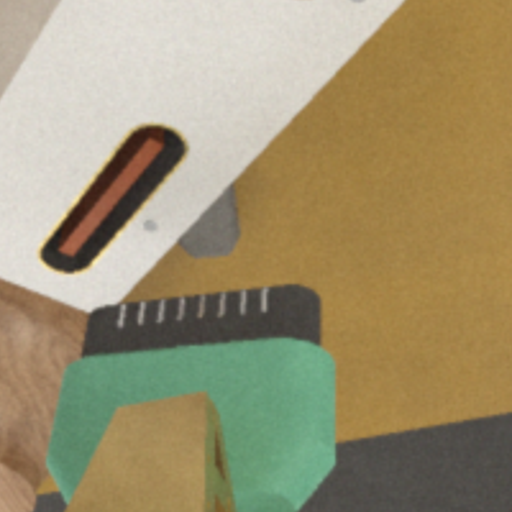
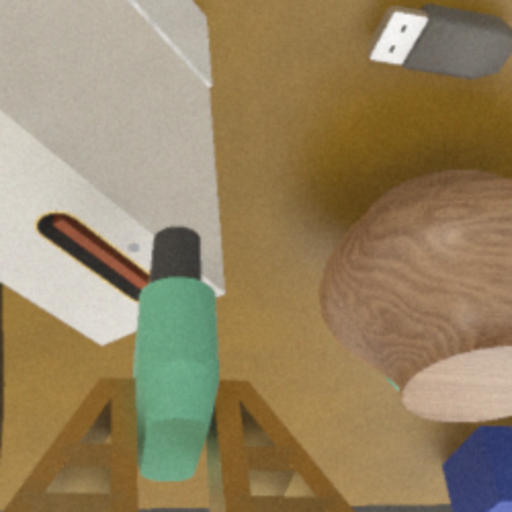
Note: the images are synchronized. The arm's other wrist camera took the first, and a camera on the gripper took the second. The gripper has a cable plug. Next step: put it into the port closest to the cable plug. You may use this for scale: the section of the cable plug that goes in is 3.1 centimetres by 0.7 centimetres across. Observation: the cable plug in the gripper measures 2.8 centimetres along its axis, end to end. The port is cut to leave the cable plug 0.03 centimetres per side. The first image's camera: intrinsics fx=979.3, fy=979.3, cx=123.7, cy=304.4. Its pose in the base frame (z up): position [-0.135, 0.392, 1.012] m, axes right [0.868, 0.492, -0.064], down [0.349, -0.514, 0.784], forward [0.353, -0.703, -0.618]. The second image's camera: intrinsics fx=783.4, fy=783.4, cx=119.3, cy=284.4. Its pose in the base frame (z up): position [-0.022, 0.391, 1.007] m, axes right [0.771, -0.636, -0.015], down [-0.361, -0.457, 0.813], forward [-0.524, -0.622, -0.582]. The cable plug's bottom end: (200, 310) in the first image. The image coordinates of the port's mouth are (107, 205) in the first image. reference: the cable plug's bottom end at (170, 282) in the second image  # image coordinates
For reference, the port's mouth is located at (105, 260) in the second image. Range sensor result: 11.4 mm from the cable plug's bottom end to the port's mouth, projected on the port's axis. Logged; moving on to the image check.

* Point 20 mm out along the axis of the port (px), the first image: (95, 326)
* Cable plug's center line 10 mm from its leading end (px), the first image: (193, 374)
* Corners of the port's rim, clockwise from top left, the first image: (142, 117), (196, 142), (78, 279), (31, 259)
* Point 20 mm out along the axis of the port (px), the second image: (101, 358)
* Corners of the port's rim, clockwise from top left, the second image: (28, 225), (61, 206), (174, 292), (142, 306)
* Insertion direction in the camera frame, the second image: [0.02, -0.81, 0.58]
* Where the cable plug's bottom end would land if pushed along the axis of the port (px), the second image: (168, 227)
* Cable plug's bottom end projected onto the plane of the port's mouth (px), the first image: (202, 244)

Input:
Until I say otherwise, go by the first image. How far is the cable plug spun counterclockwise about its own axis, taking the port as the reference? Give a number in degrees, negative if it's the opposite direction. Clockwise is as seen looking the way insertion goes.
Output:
-41

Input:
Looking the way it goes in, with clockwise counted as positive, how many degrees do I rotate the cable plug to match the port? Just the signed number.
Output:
-41

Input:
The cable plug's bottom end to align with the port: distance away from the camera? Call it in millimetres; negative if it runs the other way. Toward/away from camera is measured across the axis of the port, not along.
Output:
-6.6

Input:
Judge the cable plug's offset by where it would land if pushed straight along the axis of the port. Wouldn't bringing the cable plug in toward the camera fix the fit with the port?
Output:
Yes

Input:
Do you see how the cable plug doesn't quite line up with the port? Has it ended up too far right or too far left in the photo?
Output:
It's ended up too far right.

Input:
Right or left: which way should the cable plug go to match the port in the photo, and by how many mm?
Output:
Left, 12.9 mm

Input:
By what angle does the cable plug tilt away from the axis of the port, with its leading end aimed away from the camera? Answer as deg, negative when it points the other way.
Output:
-1

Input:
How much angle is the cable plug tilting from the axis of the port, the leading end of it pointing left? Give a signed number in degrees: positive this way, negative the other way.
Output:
-4

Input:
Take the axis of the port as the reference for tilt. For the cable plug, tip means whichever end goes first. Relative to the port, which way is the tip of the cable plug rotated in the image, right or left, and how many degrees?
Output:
Right, 4 degrees

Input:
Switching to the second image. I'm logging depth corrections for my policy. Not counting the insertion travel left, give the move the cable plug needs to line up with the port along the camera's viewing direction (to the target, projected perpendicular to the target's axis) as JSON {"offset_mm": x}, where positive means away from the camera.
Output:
{"offset_mm": 9.4}

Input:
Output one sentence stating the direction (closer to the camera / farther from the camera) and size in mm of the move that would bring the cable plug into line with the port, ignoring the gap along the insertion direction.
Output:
Move it 9.4 mm farther from the camera.
